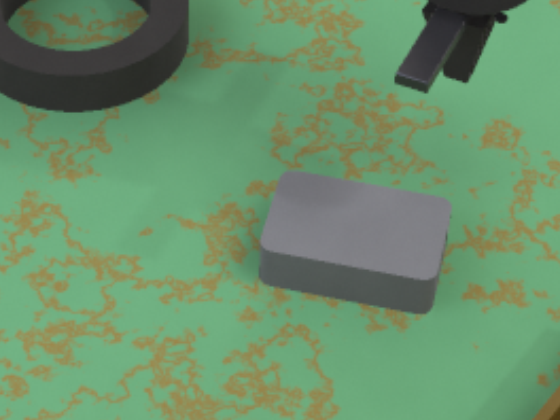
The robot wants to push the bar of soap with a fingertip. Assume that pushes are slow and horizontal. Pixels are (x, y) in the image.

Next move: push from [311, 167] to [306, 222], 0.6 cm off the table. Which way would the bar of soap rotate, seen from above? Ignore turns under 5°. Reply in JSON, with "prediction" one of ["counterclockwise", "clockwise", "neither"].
{"prediction": "counterclockwise"}
